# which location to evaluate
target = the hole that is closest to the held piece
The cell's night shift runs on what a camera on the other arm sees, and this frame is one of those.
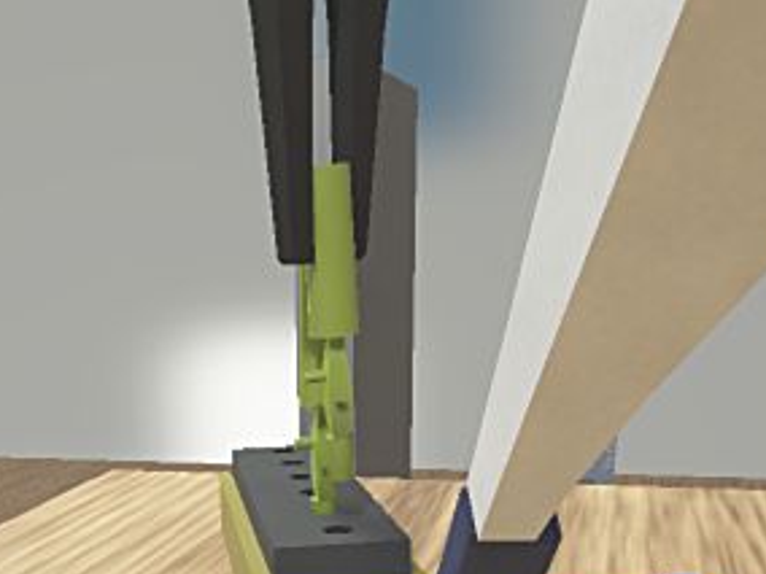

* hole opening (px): [337, 529]
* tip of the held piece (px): [341, 478]
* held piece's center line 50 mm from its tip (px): [330, 268]
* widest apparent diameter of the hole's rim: 31 px
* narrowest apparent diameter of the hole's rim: 8 px
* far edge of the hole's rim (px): [337, 525]
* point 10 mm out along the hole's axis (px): [337, 490]
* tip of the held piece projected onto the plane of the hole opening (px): [341, 521]
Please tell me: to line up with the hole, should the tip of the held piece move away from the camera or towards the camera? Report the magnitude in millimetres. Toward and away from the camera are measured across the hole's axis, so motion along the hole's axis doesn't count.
Can't tell exactly from this view: probably between 14.0 mm towards and 3.0 mm towards. I'd look again from closer, or from another side.
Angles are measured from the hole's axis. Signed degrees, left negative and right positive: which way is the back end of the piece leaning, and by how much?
-2°
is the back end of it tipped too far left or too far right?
left
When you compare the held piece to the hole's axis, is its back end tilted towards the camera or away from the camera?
towards
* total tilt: 4 degrees
